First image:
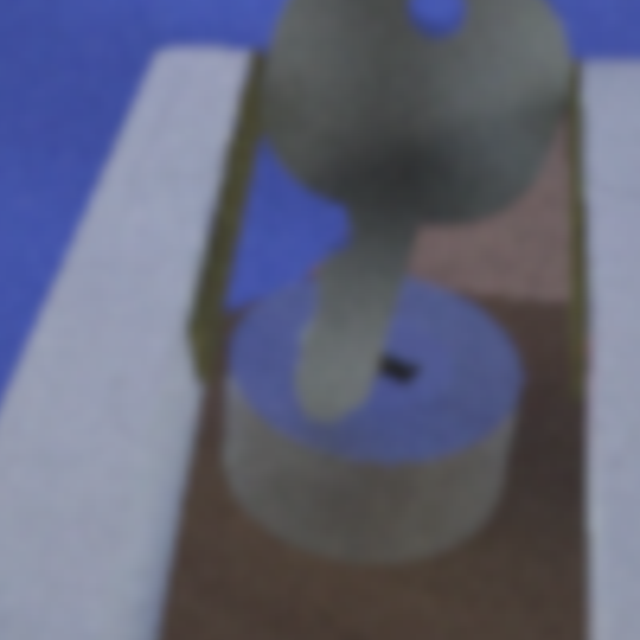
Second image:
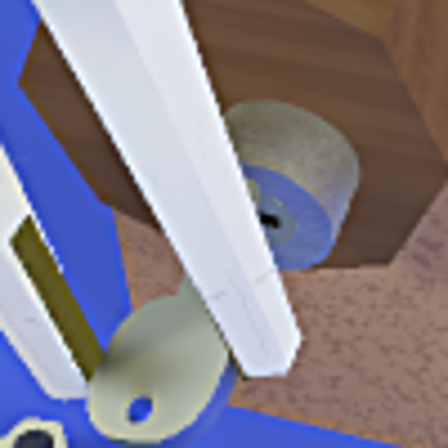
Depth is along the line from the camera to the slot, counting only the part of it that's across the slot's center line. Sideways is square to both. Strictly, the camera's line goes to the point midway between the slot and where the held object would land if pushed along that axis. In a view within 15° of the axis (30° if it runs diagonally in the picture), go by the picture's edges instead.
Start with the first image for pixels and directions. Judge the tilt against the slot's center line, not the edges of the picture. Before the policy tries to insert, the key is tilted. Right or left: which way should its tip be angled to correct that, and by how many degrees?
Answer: Right, 8 degrees
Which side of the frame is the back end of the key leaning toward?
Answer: Right
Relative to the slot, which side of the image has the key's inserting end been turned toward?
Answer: Left
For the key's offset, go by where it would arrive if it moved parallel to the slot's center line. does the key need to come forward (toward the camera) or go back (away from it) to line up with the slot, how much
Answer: back, 8.7 mm
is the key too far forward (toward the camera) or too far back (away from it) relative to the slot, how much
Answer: too far forward, 8.7 mm
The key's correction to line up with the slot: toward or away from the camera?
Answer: Away
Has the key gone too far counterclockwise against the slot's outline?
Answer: Yes
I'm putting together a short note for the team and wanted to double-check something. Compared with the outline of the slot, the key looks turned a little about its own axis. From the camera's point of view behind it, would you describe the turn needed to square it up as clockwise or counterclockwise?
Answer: Clockwise
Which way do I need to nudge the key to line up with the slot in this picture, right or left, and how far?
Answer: Right, 4.1 mm
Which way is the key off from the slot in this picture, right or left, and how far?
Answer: Left, 4.1 mm
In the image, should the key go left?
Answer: No
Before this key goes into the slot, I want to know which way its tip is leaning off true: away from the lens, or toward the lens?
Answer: Toward the lens
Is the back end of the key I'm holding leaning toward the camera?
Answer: No.
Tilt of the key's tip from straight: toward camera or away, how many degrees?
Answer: Toward, 10°
